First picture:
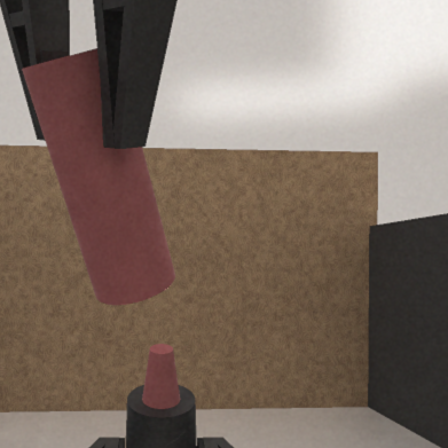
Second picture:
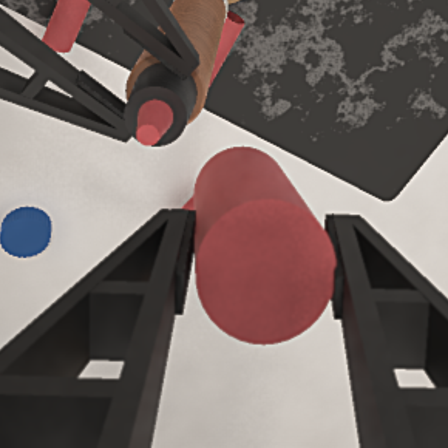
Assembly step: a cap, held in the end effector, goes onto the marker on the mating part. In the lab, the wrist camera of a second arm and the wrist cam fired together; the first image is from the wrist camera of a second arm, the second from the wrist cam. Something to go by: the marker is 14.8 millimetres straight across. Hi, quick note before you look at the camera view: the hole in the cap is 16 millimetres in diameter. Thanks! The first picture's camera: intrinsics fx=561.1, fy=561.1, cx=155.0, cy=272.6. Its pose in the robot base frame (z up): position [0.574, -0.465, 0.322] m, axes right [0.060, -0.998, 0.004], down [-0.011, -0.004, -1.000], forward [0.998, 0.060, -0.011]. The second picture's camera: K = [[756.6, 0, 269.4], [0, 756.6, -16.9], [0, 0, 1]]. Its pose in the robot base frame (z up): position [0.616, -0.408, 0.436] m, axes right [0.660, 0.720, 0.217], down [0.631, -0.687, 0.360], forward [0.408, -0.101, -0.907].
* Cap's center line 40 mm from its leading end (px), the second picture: [260, 252]
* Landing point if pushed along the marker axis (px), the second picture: [242, 181]
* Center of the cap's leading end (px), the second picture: [241, 194]

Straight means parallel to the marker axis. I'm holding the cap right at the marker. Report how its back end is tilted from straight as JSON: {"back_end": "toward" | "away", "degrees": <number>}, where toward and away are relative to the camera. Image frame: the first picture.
{"back_end": "toward", "degrees": 5}

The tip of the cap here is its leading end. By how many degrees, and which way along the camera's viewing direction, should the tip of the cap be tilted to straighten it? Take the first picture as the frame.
5° toward the camera
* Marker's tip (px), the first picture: [161, 348]

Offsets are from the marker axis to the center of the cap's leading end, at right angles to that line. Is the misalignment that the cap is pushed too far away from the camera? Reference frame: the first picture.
Yes

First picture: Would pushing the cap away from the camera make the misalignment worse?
Yes
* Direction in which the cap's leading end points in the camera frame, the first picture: [0.24, 0.89, 0.38]
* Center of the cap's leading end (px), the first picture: [135, 285]
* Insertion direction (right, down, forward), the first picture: [0.00, 0.95, 0.30]
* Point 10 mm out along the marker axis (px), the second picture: [139, 155]
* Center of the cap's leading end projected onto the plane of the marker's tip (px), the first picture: [136, 310]
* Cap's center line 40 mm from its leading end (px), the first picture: [82, 101]

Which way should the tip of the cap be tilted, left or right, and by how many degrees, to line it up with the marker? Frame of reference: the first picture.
Left, 14 degrees
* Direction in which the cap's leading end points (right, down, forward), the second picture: [-0.10, 0.07, 0.99]
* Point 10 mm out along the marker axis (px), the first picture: [161, 298]

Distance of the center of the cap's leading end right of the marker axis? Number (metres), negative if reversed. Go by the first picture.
-0.0051

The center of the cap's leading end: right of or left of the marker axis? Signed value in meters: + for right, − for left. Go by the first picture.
-0.0051
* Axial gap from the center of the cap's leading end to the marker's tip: 0.0058 m
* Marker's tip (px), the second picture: [147, 135]
